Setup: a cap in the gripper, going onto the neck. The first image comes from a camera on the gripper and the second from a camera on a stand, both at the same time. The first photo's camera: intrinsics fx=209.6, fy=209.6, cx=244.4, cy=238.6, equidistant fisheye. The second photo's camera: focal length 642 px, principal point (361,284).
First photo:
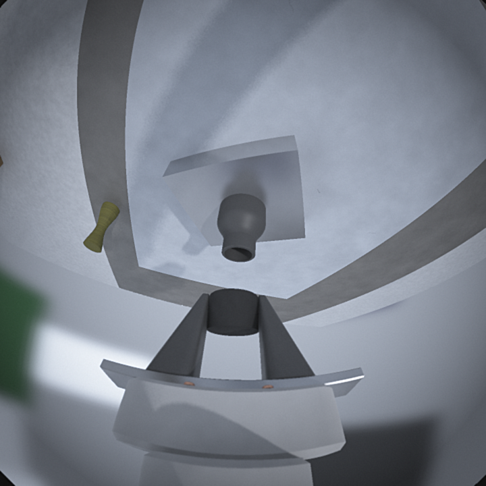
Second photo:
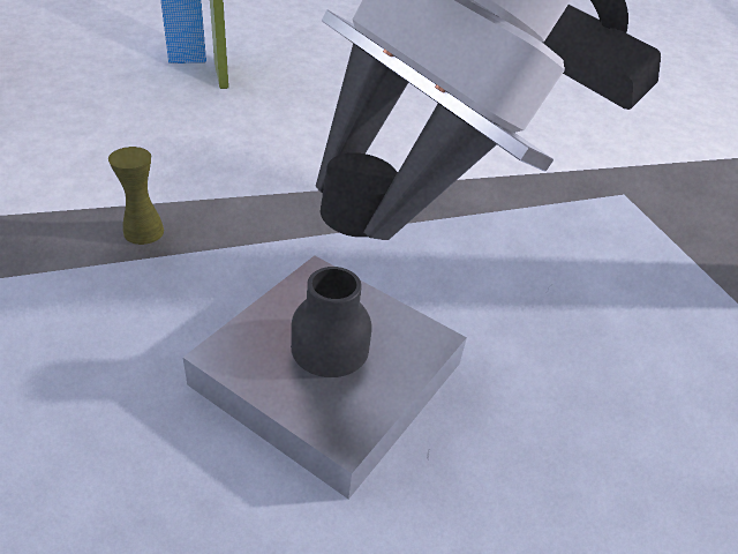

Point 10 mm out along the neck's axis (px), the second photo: (335,269)
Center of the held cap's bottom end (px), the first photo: (233,297)
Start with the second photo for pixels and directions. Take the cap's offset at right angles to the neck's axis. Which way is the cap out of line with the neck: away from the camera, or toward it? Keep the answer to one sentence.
It is out of line away from the camera.
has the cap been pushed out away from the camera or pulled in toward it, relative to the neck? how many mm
pushed out away from the camera, 5.8 mm
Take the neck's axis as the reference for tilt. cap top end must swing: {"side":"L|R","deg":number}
{"side":"L","deg":5}
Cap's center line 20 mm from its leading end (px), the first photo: (232,325)
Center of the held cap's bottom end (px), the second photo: (354,215)
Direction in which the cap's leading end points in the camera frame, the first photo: [0.01, -0.80, 0.61]
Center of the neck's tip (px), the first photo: (238,254)
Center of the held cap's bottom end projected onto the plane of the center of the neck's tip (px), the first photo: (238,248)
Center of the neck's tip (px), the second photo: (334,283)
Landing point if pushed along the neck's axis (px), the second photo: (349,277)
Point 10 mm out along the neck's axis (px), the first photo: (237,265)
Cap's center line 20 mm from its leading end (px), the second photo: (361,180)
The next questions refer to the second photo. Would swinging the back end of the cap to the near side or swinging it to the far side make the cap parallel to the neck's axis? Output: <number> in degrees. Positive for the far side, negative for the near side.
0
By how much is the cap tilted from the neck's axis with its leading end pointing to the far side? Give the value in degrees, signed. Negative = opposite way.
0
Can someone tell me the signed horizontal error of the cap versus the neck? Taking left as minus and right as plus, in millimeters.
+7.5 mm
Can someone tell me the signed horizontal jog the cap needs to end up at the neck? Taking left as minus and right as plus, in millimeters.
-7.5 mm
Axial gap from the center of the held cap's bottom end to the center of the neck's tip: 39.9 mm
